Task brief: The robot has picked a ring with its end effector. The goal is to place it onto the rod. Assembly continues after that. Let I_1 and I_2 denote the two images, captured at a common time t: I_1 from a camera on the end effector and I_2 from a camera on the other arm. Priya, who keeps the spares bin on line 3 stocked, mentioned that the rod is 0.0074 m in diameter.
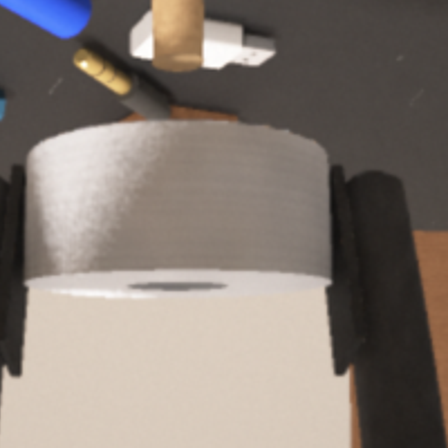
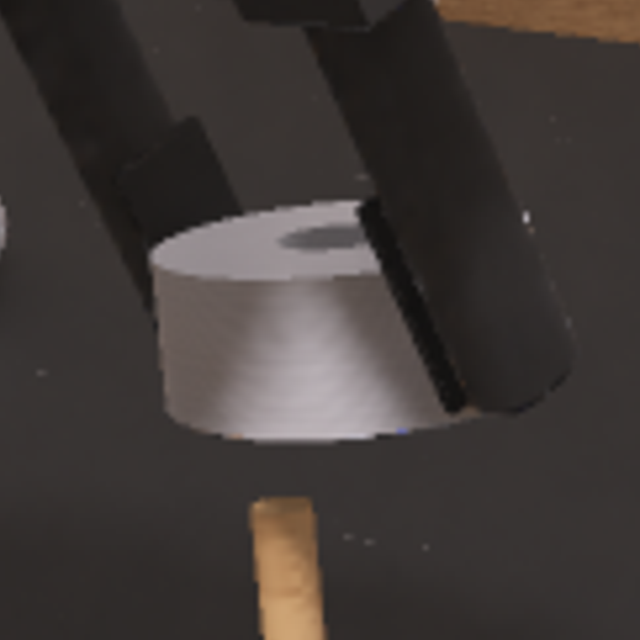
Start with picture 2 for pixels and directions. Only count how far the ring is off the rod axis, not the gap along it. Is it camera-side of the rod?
No.
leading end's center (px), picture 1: (177, 161)
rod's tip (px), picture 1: (178, 62)
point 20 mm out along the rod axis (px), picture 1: (179, 203)
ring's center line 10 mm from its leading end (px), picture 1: (177, 227)
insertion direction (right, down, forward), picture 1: [0.00, -0.98, 0.22]
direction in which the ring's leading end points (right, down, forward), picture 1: [0.00, -0.98, 0.22]
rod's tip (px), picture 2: (281, 505)
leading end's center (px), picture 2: (353, 390)
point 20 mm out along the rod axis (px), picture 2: (264, 341)
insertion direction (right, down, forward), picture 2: [0.11, 0.97, 0.22]
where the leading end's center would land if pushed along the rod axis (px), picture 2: (361, 480)
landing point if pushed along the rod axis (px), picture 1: (176, 90)
